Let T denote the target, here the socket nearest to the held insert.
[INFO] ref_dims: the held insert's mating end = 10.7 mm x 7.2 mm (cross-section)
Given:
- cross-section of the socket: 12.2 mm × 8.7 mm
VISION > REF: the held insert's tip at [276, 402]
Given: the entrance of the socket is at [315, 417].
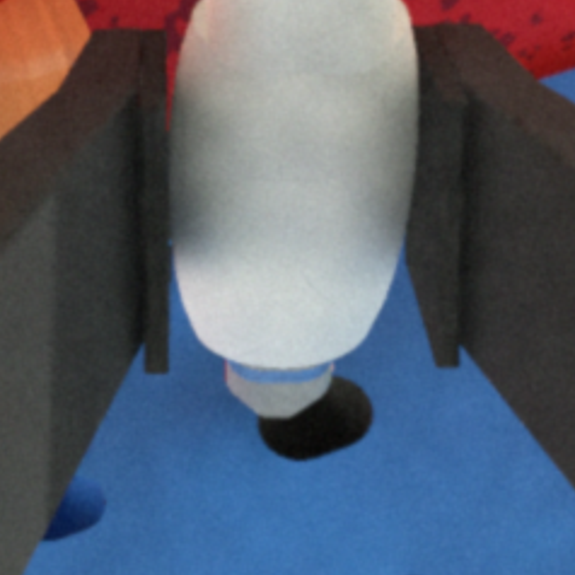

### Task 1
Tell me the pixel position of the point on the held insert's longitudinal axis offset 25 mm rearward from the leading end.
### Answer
[285, 260]
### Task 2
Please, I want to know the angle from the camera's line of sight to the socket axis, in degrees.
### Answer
31
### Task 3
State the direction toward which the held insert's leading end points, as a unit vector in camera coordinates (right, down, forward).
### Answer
[-0.02, 0.68, 0.74]
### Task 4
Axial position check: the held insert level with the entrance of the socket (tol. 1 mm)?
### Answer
Yes
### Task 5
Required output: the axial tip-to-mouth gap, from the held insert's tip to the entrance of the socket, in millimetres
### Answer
0.2
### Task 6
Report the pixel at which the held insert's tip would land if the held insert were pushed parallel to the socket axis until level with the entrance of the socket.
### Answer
[276, 403]
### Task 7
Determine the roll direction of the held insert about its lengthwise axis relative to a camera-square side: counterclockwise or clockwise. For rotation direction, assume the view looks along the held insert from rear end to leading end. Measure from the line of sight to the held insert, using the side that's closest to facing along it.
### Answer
Counterclockwise
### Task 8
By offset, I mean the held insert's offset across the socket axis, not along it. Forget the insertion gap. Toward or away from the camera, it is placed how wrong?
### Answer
Too far away from the camera
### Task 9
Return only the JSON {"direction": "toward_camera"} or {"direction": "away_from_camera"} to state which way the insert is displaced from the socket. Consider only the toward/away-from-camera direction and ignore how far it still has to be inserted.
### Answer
{"direction": "away_from_camera"}
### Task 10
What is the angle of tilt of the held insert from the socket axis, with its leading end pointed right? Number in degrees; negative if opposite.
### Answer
-1
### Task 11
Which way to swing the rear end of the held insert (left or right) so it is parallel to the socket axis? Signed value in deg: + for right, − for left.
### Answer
-1
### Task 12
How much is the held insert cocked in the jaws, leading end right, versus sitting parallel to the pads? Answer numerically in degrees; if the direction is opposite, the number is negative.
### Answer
-1
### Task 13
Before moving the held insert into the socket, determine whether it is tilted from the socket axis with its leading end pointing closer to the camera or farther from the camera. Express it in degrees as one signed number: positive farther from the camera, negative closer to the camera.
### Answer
1
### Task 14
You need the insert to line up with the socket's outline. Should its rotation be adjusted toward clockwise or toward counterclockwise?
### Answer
It should be adjusted toward counterclockwise.
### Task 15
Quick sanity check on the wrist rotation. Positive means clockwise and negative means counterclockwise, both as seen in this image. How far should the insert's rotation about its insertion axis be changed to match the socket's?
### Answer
-21°
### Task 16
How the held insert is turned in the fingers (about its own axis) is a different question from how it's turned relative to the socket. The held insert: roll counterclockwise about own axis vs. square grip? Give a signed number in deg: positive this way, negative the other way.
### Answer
0
